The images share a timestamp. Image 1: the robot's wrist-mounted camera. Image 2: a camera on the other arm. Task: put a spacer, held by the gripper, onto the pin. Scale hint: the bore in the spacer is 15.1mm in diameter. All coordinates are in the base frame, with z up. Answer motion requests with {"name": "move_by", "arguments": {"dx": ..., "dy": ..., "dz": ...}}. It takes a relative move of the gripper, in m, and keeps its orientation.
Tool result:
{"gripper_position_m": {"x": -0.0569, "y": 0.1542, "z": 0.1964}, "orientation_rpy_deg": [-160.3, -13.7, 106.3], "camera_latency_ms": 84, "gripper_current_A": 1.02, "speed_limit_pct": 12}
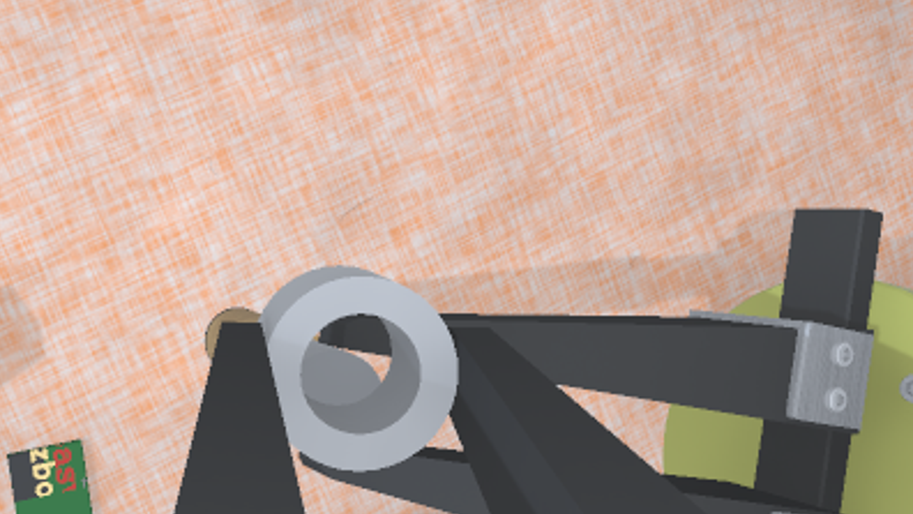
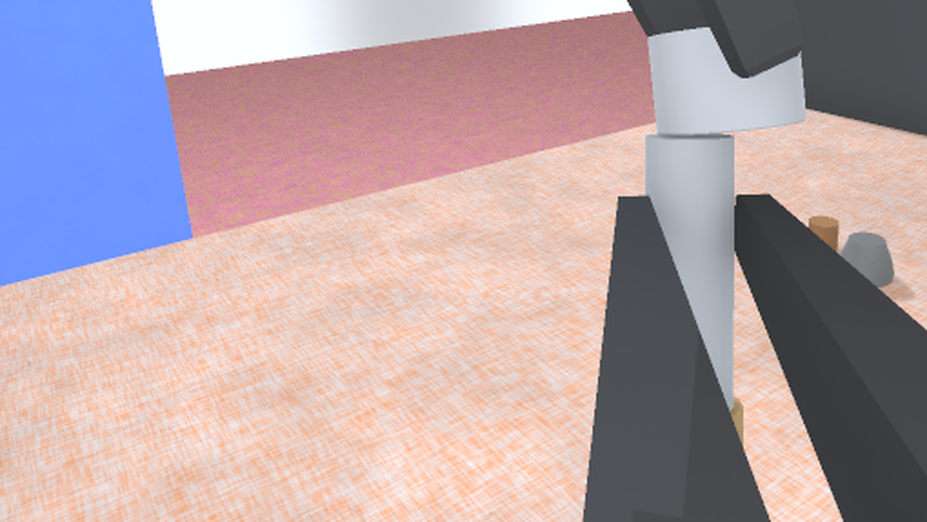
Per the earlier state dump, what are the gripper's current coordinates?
{"x": -0.0569, "y": 0.1542, "z": 0.1964}
